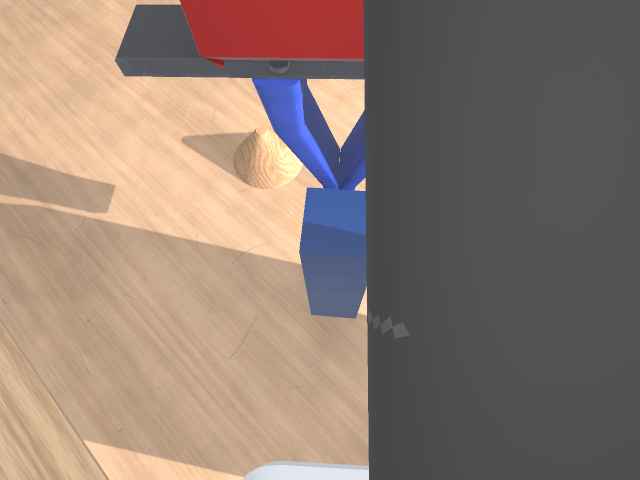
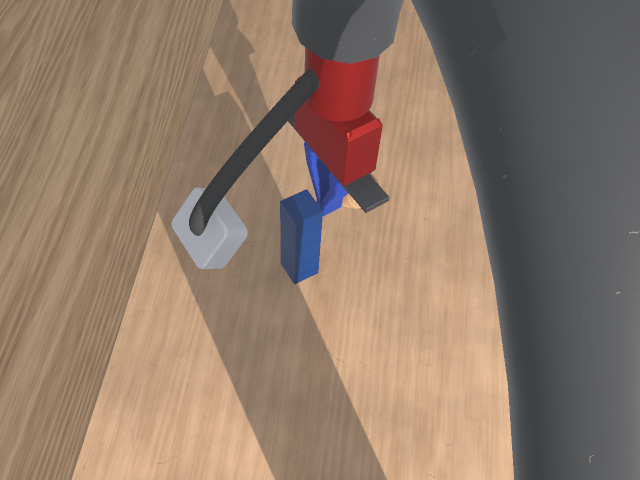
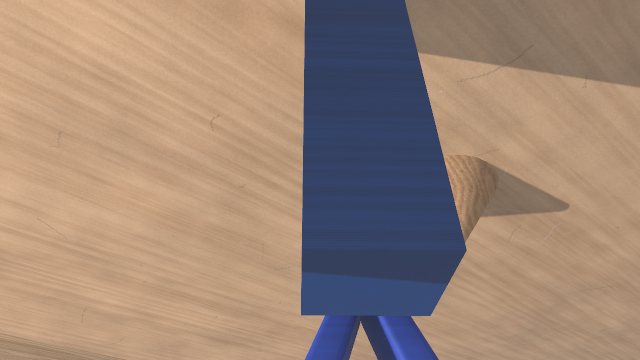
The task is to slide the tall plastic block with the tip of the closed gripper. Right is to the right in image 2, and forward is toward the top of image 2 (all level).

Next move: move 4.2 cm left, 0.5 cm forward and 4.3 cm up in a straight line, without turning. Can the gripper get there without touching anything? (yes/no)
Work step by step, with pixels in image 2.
Path of the gripper's tip: (329, 208) to (281, 171)
Height above the table: 7.5 cm to 11.9 cm
After 1.0 cm, a finger hits the tall plastic block at (306, 189).
Answer: no
